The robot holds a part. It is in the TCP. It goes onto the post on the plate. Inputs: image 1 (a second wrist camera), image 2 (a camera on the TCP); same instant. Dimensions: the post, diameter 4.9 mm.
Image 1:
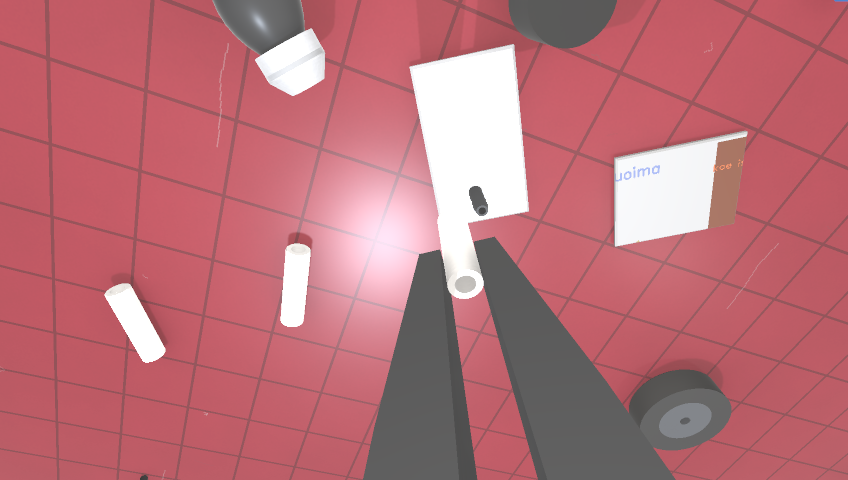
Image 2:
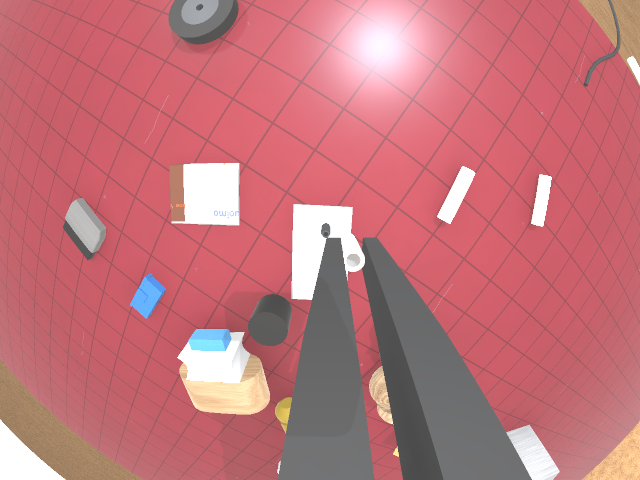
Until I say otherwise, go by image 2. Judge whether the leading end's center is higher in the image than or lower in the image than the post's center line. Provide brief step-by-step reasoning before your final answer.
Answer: Leading end at (346, 241), post at (325, 234)
Gap along the axis ≈ 5.9 mm
Pushed straight on, it lands at (346, 238)
Its miss has a component of 4.4 px down in the image
Scale that way ≈ 1.96 px/mm
Offset = 4.4 / 1.96 = 2.2 mm
=> Lower

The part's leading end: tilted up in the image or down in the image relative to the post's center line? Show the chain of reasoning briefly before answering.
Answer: Leading end at (346, 241)
30 mm back along its center line: (352, 258)
If it were straight, that would be at (352, 262)
The difference has a component of 3.8 px up in the image
At about 2.5 px/mm, that's 3.8 / 2.5 = 1.5 mm
Its tail end leans asin(1.5 / 30) = 3° that way, so its leading end points down in the image
=> Down

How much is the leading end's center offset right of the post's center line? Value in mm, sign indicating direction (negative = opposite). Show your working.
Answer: Leading end at (346, 241), post at (325, 234)
Gap along the axis ≈ 5.9 mm
Pushed straight on, it lands at (346, 238)
Its miss has a component of 20.2 px right
Scale that way ≈ 2.02 px/mm
Offset = 20.2 / 2.02 = 10.0 mm
=> 10.0

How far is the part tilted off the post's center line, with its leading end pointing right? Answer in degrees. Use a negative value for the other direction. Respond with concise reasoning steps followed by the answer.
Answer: Leading end at (346, 241)
30 mm back along its center line: (352, 258)
If it were straight, that would be at (352, 262)
The difference has a component of 0.3 px right
At about 2.63 px/mm, that's 0.3 / 2.63 = 0.1 mm
Its tail end leans asin(0.1 / 30) = 0° that way
=> 0
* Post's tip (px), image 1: (482, 210)
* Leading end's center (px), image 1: (451, 220)
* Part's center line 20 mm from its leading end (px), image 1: (459, 255)
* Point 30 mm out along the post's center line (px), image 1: (500, 258)
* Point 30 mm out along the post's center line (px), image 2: (325, 252)
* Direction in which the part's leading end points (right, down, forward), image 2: [0.00, -0.19, 0.98]
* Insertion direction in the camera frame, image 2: [0.00, -0.24, 0.97]
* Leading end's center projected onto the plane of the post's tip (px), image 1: (450, 212)

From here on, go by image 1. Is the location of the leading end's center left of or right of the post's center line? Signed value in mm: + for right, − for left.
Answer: -9.9

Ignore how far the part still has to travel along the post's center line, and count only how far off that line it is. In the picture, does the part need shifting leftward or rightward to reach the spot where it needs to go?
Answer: It needs shifting rightward.
